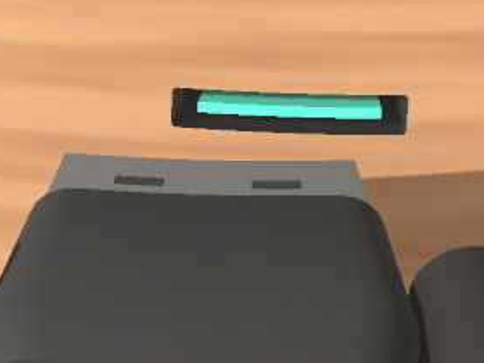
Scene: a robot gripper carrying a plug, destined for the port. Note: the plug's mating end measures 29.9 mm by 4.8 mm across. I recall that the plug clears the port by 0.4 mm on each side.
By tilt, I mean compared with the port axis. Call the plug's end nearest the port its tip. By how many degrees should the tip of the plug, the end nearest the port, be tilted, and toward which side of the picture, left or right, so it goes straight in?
6° to the right

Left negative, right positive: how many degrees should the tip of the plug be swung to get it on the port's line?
6°
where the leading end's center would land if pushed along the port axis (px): [229, 114]
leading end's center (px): [209, 178]
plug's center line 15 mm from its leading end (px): [203, 264]

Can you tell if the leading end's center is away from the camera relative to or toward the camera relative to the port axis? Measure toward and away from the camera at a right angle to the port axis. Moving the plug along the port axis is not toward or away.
away

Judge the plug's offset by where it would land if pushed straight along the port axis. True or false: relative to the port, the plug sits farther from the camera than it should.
True
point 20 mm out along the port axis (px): [284, 173]
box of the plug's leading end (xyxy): [64, 151, 355, 197]
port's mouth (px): [289, 113]

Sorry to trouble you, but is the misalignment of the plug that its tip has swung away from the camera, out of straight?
No

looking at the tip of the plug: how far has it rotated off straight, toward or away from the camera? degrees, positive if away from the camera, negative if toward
-6°
